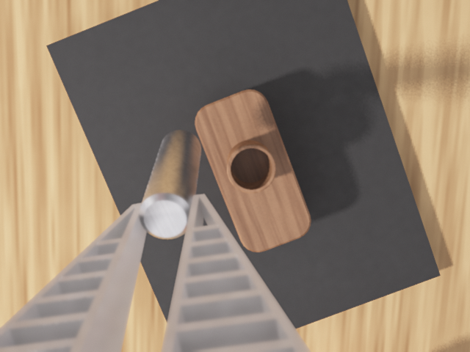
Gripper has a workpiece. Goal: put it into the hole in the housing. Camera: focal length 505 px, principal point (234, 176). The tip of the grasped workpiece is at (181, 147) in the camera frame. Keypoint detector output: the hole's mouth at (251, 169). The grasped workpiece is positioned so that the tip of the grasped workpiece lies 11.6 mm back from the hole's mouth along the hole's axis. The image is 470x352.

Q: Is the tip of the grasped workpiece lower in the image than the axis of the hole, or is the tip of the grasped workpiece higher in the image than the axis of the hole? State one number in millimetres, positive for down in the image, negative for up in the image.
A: -8.9

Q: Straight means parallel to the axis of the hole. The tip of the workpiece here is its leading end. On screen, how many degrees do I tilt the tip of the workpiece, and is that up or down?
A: 16.2°, down

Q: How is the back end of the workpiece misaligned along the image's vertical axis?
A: Tilted down

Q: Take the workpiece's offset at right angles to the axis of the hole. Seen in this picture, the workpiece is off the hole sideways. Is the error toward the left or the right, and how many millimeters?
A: Toward the left, 23.6 mm

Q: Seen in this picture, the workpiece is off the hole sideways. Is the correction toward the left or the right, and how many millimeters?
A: Toward the right, 23.6 mm
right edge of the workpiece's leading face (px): (197, 147)
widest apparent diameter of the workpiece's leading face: 32 px
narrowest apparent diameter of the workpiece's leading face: 29 px
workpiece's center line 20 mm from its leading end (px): (175, 172)
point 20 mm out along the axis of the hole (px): (254, 178)
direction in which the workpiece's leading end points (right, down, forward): [-0.01, -0.42, 0.91]
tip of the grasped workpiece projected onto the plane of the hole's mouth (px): (184, 144)
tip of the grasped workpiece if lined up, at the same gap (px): (253, 174)
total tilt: 16.2°
